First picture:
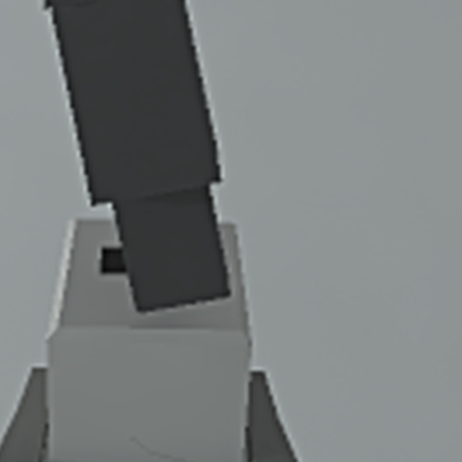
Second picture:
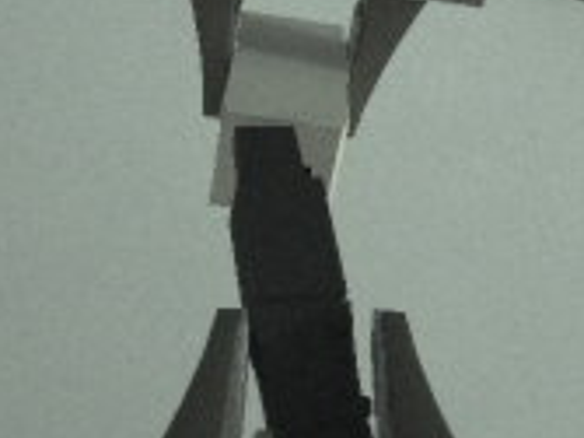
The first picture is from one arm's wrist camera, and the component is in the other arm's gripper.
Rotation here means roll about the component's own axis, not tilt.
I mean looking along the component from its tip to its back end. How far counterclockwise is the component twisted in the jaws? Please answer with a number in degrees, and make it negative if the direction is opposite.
10.5

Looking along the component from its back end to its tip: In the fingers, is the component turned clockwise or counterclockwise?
clockwise

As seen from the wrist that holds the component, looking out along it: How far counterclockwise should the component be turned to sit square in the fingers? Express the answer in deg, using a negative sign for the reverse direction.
10.5

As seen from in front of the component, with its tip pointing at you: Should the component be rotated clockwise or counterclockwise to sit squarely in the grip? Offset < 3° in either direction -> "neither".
clockwise
